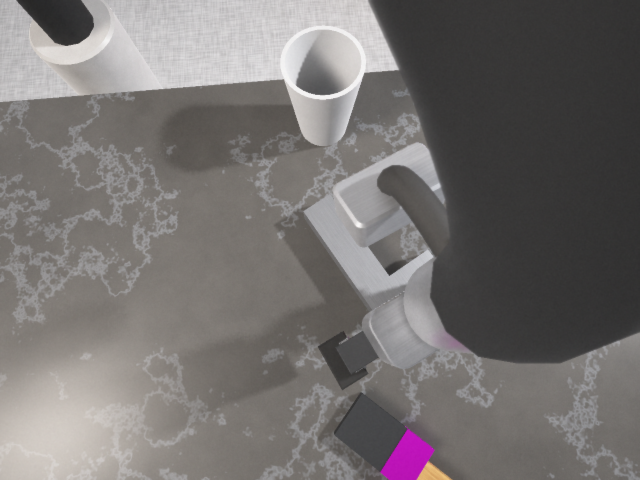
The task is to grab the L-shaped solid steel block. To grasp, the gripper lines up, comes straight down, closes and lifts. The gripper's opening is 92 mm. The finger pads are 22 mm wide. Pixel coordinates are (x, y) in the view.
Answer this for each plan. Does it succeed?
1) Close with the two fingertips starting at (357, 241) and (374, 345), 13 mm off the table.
No.
